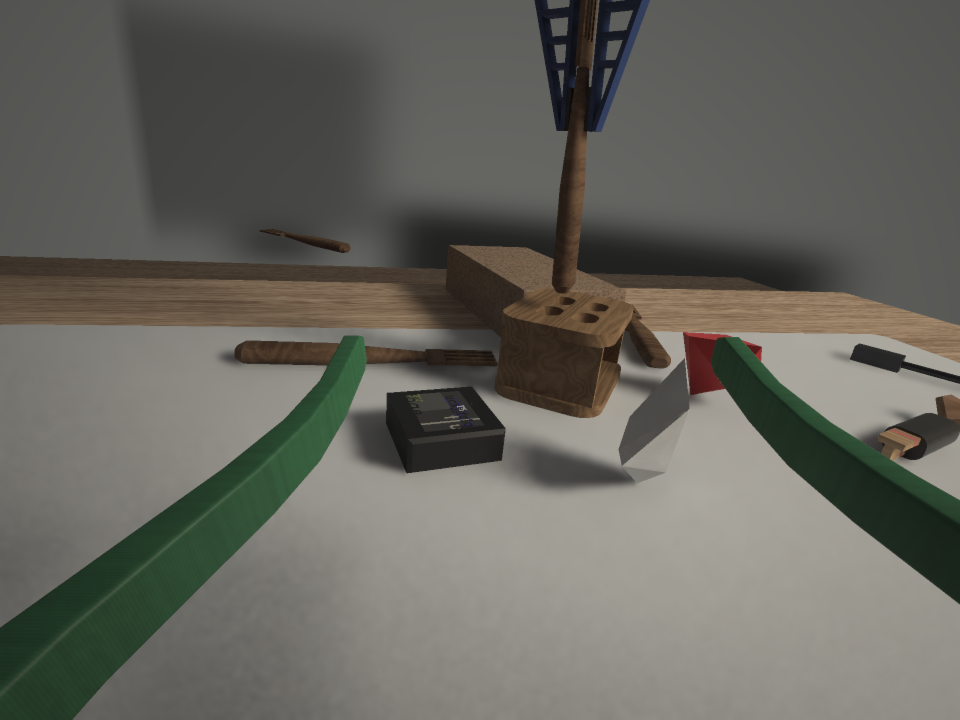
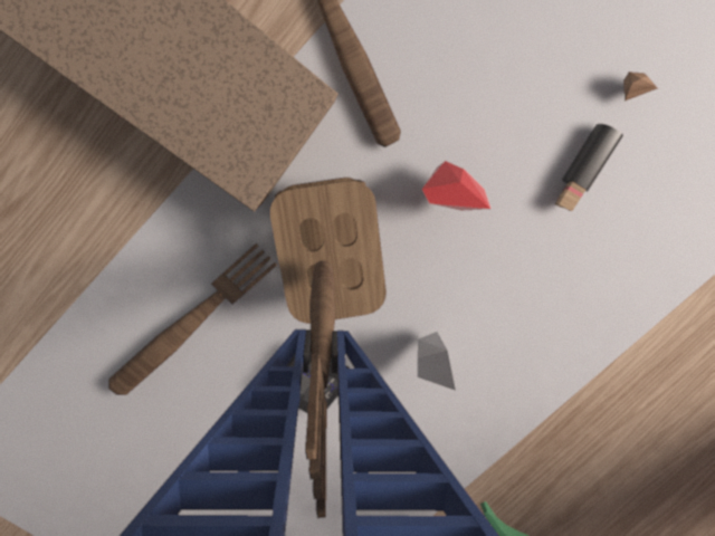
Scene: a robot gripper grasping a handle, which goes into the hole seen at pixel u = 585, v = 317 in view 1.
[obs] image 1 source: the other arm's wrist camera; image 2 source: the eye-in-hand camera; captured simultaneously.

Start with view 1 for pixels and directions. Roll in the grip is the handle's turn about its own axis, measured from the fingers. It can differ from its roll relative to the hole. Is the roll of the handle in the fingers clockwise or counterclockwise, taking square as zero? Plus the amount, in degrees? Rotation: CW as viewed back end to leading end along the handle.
Counterclockwise, 10°
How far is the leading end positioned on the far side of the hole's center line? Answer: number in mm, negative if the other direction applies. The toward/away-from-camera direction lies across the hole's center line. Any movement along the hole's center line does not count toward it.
8.8
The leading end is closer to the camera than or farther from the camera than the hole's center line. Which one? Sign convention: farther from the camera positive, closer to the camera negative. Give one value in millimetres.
8.8
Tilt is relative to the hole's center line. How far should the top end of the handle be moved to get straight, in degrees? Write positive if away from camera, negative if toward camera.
+3°
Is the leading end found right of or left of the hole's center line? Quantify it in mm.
Left, 12.8 mm
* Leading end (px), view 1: (562, 290)
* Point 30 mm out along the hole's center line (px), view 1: (596, 255)
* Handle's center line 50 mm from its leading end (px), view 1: (572, 184)
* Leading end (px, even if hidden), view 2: (323, 272)
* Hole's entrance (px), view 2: (351, 274)
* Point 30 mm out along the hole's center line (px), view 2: (357, 291)
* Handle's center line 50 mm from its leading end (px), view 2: (322, 314)
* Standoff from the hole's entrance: 9.5 mm
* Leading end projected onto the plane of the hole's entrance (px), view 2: (323, 267)
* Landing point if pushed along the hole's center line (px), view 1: (559, 309)
